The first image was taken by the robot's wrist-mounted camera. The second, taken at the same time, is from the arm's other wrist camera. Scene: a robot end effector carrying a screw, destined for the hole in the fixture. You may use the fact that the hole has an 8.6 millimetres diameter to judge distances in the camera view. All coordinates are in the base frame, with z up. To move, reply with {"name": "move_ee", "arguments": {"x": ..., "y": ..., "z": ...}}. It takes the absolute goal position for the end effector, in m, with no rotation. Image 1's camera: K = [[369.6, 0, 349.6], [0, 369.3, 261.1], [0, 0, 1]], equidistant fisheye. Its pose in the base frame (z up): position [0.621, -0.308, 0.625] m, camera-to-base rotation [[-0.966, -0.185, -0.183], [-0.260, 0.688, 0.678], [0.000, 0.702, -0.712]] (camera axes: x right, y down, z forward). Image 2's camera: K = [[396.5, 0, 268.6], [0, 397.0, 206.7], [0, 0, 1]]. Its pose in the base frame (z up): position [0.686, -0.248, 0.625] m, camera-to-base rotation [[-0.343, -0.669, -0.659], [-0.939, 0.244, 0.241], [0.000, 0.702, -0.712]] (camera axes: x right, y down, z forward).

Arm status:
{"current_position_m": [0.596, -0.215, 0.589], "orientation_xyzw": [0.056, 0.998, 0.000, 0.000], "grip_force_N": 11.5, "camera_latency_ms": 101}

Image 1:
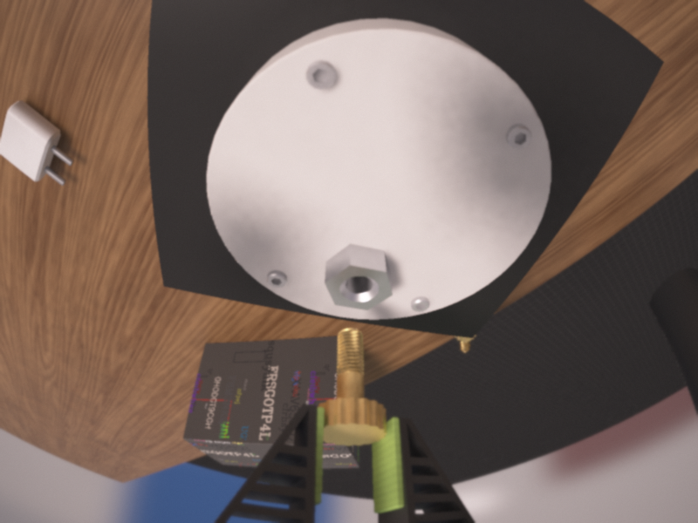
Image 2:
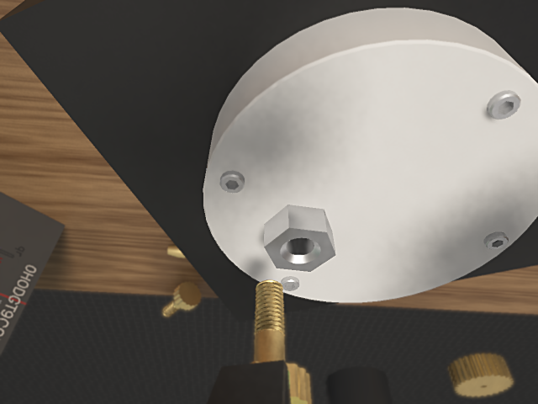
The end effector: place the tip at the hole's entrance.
{"name": "move_ee", "arguments": {"x": 0.596, "y": -0.225, "z": 0.578}}
